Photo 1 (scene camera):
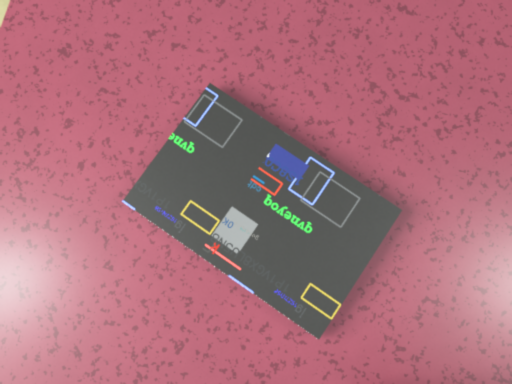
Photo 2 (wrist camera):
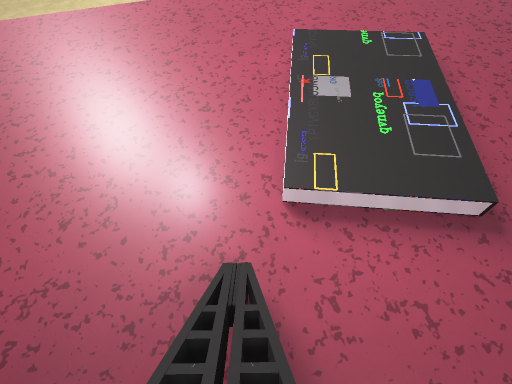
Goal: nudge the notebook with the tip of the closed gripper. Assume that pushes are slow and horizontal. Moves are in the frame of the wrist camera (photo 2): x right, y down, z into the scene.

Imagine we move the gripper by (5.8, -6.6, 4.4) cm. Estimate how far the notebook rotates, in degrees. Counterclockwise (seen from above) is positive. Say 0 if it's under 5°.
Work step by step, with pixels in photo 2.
The push goes from (237, 272) to (346, 131).
In photo 2, it goes mostly up.
The center of mass is at (366, 101).
The push's line passes through the center of mass.
Pushing up, through the center of mass, slides it with almost no turn.
Answer: 0

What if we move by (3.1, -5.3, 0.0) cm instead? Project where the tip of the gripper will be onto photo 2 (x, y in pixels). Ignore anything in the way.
(313, 140)
